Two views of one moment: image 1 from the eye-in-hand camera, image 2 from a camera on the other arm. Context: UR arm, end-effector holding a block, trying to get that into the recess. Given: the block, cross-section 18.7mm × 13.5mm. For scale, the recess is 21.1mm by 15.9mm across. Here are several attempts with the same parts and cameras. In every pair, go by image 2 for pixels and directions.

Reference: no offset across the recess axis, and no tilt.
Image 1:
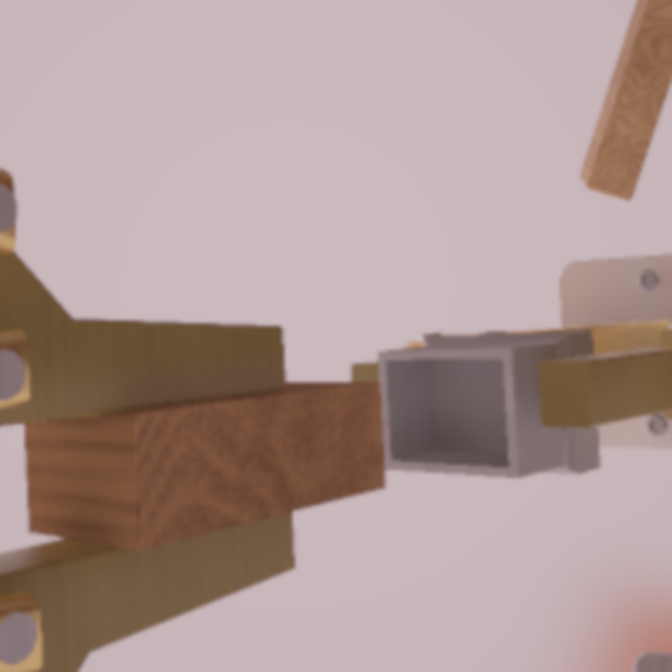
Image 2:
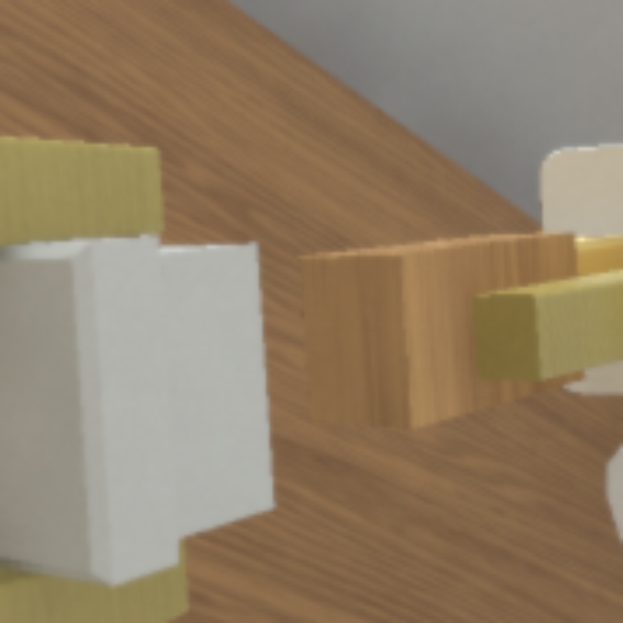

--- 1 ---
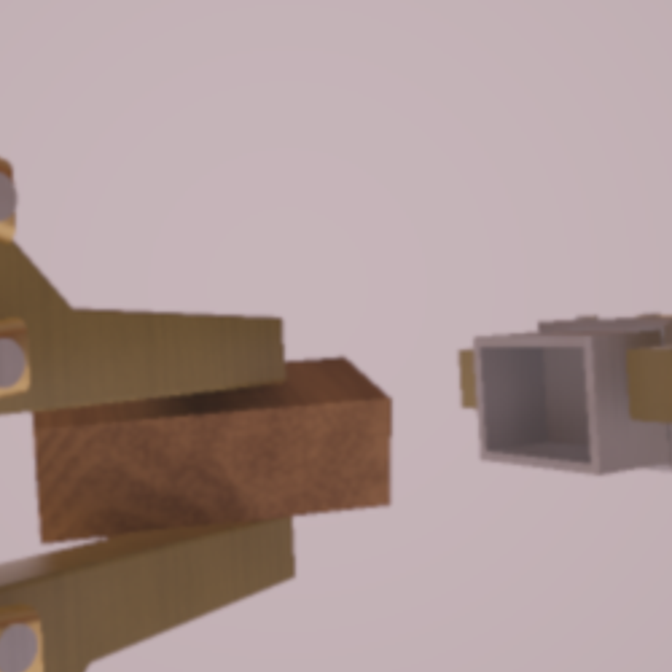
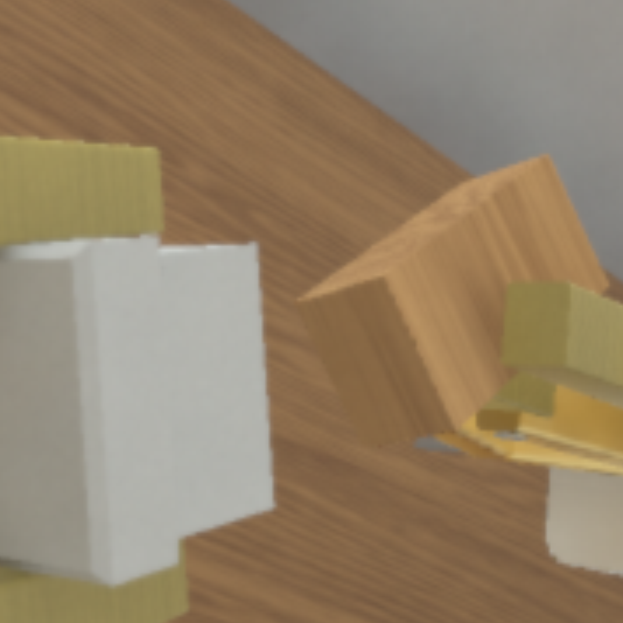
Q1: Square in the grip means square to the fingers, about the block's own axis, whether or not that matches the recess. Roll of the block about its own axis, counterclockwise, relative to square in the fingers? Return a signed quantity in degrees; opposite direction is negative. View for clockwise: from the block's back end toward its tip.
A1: -14

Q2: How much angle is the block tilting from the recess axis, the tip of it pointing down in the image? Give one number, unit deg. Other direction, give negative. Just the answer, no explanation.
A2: 17
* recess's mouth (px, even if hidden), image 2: (187, 372)
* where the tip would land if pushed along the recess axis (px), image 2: (191, 405)

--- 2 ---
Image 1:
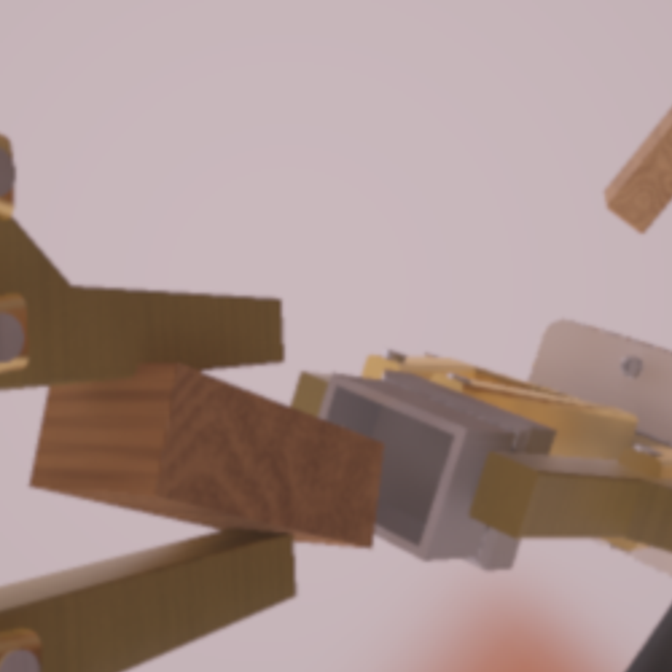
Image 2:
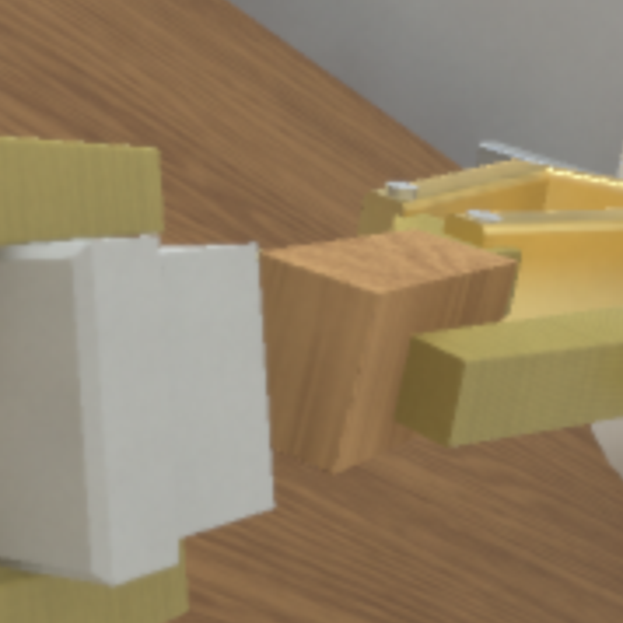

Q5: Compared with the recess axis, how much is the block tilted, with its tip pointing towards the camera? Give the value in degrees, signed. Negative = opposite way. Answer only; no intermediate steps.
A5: 9

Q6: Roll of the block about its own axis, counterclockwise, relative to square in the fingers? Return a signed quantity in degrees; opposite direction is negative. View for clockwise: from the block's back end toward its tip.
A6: 0

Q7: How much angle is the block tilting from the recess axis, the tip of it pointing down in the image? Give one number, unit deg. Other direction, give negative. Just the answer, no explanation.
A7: 2
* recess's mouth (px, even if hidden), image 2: (187, 372)
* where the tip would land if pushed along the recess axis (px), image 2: (223, 376)

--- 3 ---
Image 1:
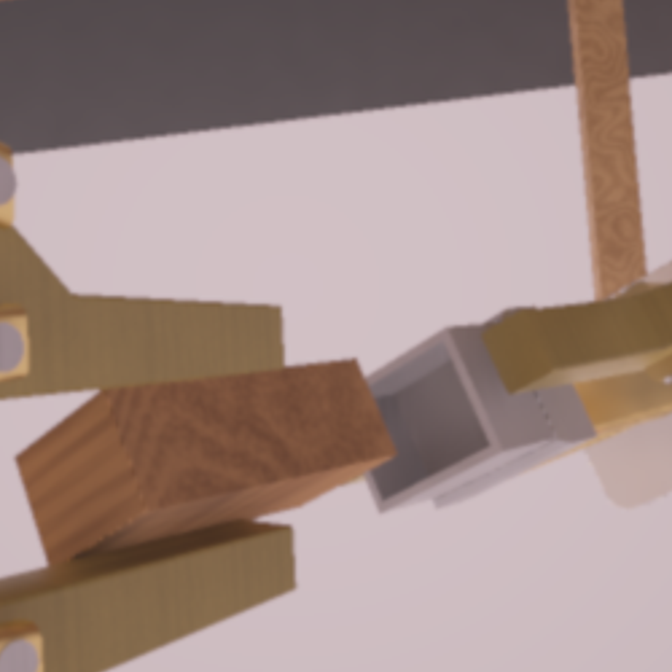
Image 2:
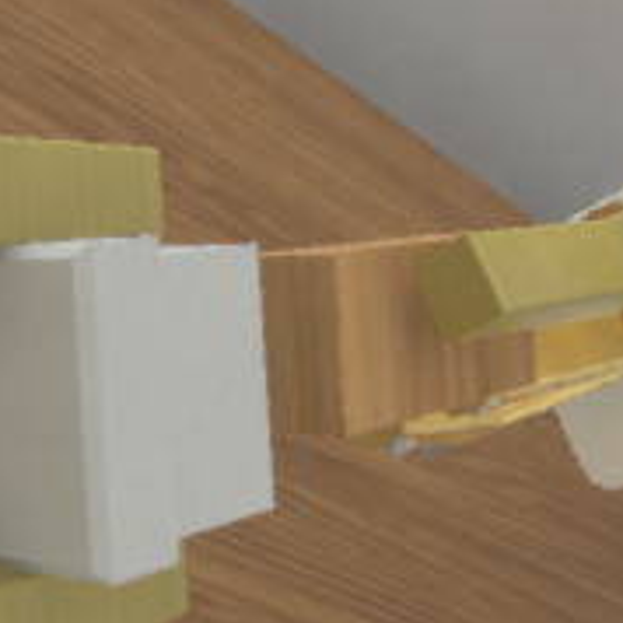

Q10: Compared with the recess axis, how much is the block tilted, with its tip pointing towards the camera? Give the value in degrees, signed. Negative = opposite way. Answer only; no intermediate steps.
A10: 0

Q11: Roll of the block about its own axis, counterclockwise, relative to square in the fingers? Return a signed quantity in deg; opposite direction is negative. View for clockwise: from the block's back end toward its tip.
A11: 25

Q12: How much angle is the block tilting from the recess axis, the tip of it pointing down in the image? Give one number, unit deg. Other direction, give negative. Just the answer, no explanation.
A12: 0
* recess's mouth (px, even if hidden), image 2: (187, 372)
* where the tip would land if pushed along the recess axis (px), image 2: (180, 364)

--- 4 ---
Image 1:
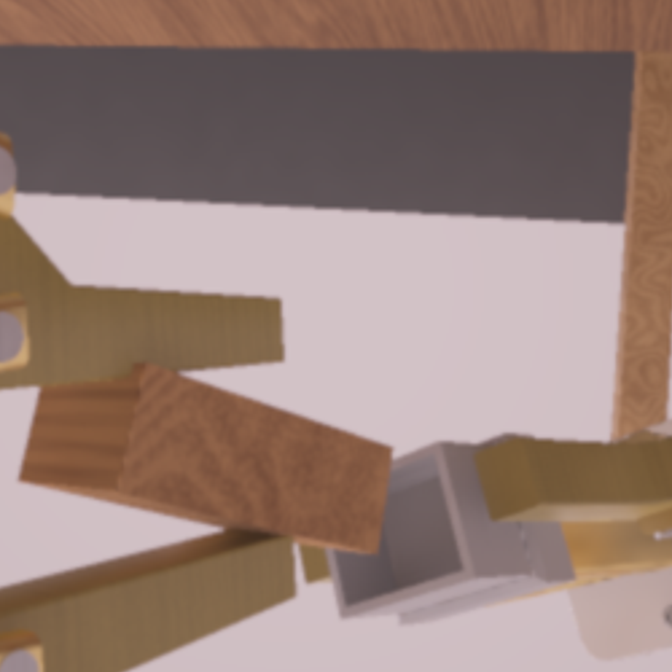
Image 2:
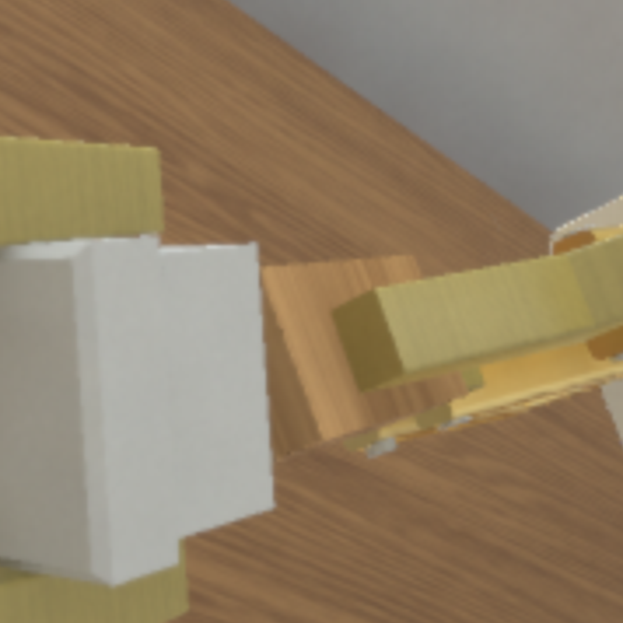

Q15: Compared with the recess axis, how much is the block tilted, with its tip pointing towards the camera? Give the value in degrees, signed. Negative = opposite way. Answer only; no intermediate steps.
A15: 10

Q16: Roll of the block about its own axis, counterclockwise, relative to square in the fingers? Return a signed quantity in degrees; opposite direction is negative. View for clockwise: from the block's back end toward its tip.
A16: 1

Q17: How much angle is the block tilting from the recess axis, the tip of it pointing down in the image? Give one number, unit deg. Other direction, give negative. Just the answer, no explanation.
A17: 0
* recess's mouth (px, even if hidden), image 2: (187, 372)
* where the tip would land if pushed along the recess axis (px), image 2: (154, 392)

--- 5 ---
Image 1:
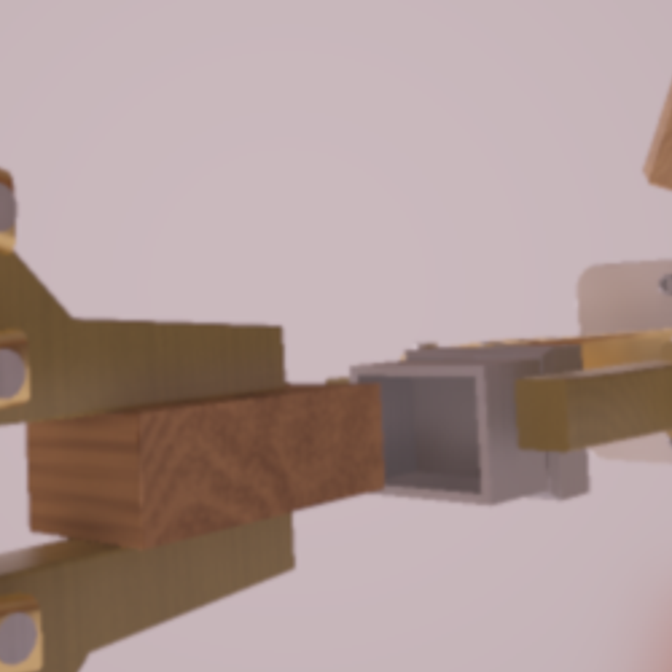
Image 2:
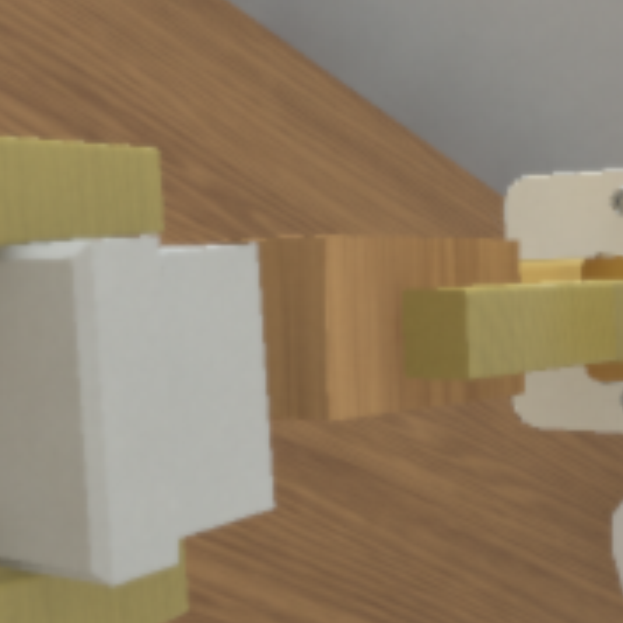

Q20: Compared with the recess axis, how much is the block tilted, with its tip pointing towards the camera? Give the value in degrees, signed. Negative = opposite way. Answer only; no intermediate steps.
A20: 1

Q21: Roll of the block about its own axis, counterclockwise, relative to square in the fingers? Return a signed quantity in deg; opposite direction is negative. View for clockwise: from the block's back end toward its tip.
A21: 0

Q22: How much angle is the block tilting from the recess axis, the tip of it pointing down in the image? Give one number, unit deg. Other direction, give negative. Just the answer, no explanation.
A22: -4
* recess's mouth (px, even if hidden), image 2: (187, 372)
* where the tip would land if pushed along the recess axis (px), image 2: (174, 344)
